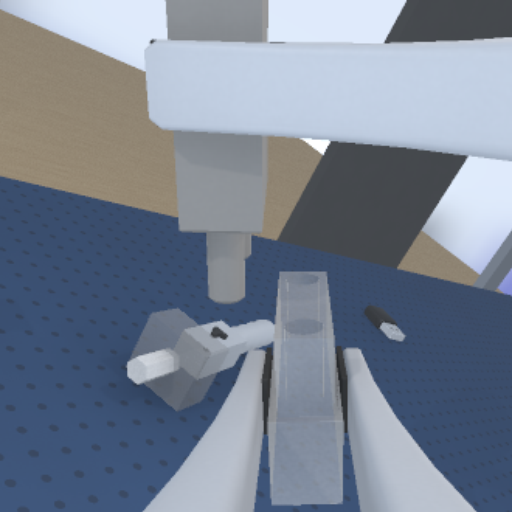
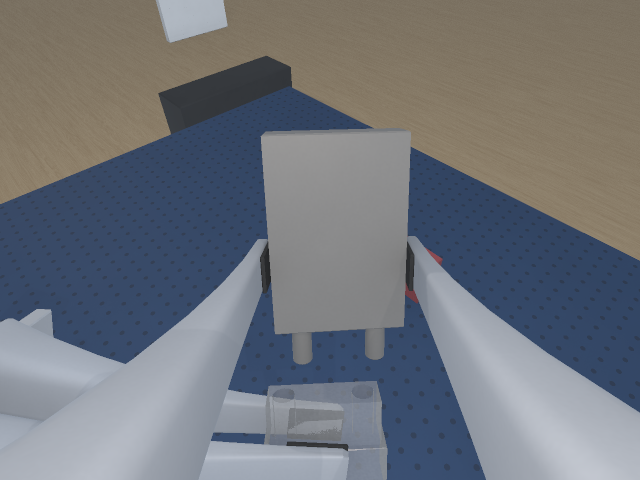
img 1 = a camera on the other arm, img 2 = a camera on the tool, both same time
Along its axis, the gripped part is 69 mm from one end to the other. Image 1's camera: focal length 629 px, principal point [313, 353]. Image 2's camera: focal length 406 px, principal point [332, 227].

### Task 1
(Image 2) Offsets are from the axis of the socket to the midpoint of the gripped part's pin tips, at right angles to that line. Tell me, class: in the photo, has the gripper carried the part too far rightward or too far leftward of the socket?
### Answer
It has carried it too far rightward.

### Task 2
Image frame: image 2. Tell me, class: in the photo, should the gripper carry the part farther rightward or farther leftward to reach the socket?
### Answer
It should carry it farther leftward.

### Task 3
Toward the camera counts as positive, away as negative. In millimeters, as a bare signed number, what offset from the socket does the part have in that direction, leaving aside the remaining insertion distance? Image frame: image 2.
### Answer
-13.1

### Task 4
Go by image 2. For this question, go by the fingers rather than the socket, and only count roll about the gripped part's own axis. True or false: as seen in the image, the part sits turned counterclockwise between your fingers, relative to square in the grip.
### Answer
True

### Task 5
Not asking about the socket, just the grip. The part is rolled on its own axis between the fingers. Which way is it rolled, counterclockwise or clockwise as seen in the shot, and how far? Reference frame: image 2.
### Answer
Counterclockwise, 5°

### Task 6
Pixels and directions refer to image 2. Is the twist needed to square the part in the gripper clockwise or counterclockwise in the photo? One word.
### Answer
clockwise

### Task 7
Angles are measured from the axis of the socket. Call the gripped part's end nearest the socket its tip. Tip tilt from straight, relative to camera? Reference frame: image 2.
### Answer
3° away from the camera.

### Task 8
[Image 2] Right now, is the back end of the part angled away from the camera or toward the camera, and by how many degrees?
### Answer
Toward the camera, 3 degrees
